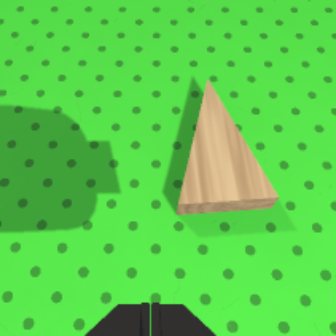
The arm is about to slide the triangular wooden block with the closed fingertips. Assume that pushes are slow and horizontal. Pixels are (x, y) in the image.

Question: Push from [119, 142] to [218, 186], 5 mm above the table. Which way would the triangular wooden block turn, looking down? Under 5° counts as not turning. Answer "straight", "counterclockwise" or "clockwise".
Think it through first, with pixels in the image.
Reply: In the image, it goes mostly right.
The center of mass is at [218, 162].
The push's line passes below the center of mass.
Pushing right, below the center of mass, turns it counterclockwise.
Answer: counterclockwise
